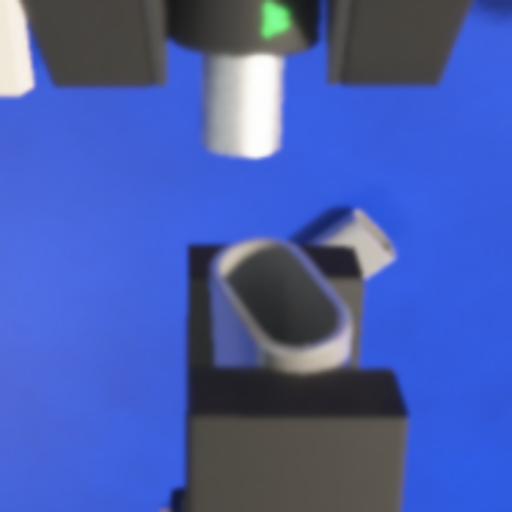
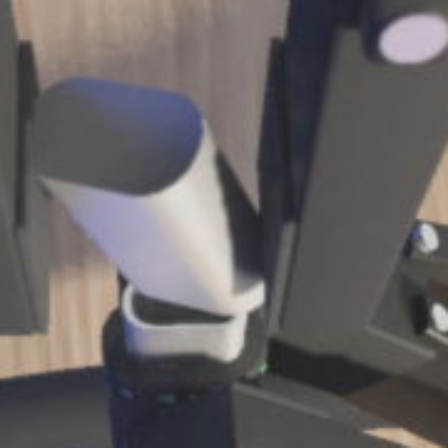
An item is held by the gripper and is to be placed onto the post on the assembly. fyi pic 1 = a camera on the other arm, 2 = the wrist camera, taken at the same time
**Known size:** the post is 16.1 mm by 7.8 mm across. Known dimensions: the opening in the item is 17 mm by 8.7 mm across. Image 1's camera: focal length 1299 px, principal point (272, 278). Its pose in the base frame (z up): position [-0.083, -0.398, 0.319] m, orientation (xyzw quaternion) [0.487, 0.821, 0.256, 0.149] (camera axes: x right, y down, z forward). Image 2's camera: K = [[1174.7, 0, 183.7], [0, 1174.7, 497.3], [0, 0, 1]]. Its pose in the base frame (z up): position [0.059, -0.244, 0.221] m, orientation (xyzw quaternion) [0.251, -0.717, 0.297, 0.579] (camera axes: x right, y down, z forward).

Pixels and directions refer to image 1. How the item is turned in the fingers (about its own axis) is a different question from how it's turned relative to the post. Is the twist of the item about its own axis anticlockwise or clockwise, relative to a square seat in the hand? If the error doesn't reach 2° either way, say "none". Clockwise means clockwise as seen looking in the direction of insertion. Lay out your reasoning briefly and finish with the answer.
Across its leading end, its midline runs from (233, 308) to (323, 275)
Square in the fingers, that would run from (228, 294) to (329, 289)
So it's rolled about 24° clockwise
Answer: clockwise

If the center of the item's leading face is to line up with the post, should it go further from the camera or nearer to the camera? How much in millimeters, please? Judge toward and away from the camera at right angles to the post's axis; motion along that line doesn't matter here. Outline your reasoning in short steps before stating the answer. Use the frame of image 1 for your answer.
Image 1: leading end at (279, 291), post at (238, 131)
Image 2: leading end at (201, 263), post at (185, 301)
Let g be the gap along the axis, d the offset away from image 1's camera, and s the offset to the right in image 1
s ≈ 4.8 mm
In image 1 it looks 16.7 mm out along the axis: 0.96 g - 0.28 d + 0.01 s = 16.7
In image 2 it looks 1.8 mm across the axis (right is positive): -0.99 d + 0.11 s = 1.8
Solving: g = 17.0 mm, d = -1.3 mm
Answer: 1.3 mm further

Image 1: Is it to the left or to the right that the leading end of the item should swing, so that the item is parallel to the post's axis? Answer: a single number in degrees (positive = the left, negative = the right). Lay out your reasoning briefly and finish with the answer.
Leading end at (279, 291)
10 mm back along its center line: (279, 356)
If it were straight, that would be at (275, 375)
The difference has a component of 3.9 px to the right
At about 9.09 px/mm, that's 3.9 / 9.09 = 0.4 mm
Its back end leans asin(0.4 / 10) = 2° that way, so its leading end points to the left
Answer: -2

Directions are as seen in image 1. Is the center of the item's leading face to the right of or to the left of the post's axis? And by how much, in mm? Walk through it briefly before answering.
Leading end at (279, 291), post at (238, 131)
Gap along the axis ≈ 17.0 mm
Pushed straight on, it lands at (285, 136)
Its miss has a component of 47.5 px to the right
Scale that way ≈ 9.88 px/mm
Offset = 47.5 / 9.88 = 4.8 mm
Answer: 4.8 mm right

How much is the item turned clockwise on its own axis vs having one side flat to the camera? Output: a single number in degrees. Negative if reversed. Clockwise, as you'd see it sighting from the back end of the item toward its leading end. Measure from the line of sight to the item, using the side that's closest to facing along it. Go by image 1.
27

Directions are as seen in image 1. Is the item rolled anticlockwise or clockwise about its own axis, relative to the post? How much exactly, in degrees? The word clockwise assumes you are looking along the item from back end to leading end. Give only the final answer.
24° clockwise

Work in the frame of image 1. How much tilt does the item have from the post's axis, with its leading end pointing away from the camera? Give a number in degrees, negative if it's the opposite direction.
-20

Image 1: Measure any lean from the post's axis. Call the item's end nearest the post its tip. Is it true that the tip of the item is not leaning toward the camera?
No
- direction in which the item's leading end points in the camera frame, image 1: [-0.01, -0.73, -0.68]
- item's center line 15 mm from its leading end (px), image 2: (155, 200)
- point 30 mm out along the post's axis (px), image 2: (188, 159)
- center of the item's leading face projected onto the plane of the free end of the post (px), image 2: (198, 334)

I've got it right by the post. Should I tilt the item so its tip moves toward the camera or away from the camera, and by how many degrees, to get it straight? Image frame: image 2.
Tip toward the camera, 5°

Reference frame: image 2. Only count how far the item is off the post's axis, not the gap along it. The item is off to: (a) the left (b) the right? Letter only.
b

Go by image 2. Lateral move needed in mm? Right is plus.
-1.8 mm

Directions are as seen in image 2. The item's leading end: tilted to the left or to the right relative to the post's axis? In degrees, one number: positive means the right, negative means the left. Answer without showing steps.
20
